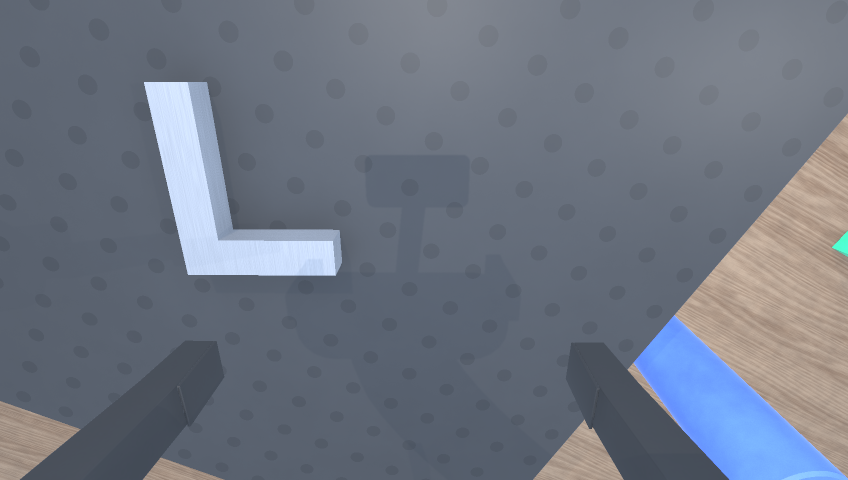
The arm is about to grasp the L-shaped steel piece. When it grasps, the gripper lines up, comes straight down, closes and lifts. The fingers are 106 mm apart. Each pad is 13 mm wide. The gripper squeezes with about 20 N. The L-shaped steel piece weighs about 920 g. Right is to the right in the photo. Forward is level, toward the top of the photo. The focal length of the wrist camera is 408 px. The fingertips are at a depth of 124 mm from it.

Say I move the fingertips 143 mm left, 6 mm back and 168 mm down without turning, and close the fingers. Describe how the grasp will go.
It's held firmly, and lifts cleanly.

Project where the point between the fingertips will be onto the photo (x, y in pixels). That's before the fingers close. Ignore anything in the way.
(207, 213)

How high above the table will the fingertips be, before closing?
7 mm

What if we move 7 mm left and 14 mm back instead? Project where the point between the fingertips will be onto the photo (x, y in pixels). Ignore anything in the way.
(372, 395)

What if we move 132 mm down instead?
(410, 221)

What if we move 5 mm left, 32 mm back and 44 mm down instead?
(393, 356)

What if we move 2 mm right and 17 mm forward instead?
(398, 312)
